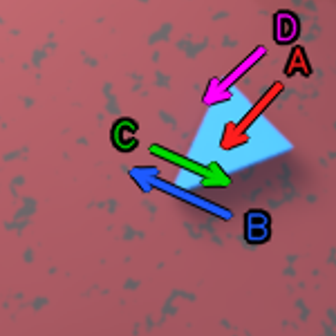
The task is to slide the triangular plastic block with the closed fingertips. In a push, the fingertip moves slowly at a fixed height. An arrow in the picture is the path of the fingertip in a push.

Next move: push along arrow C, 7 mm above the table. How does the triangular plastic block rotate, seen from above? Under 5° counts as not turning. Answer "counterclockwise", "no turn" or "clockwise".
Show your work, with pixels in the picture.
The push goes from (153, 148) to (225, 181).
In the picture, it goes mostly right.
The center of mass is at (228, 140).
The push's line passes below the center of mass.
Pushing right, below the center of mass, turns it counterclockwise.
Answer: counterclockwise
